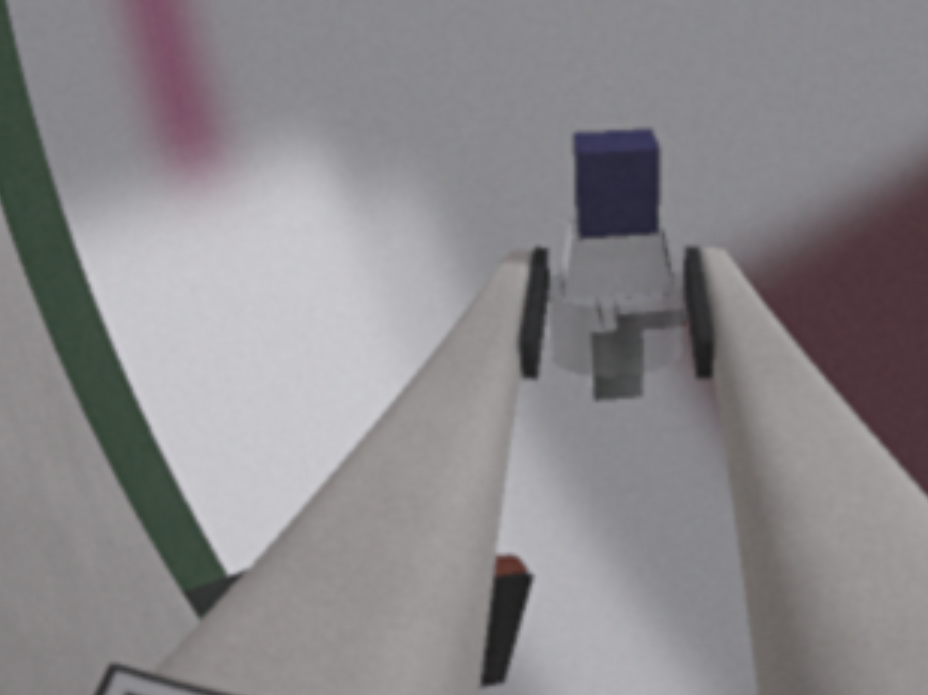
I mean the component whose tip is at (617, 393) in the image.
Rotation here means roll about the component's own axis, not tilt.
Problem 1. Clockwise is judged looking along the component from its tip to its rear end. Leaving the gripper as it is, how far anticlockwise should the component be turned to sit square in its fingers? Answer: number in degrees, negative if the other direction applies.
7
